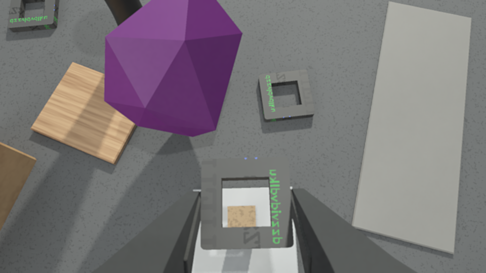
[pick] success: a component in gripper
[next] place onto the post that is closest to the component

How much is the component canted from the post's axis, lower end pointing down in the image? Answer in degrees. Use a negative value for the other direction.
-0.1
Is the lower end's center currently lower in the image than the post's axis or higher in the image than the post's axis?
higher
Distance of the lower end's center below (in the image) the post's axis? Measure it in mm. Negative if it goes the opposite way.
-3.6
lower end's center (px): [246, 203]
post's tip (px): [241, 220]
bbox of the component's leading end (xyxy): [202, 160, 292, 250]
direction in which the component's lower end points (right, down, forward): [0.01, 0.32, 0.95]
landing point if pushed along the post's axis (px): [246, 208]
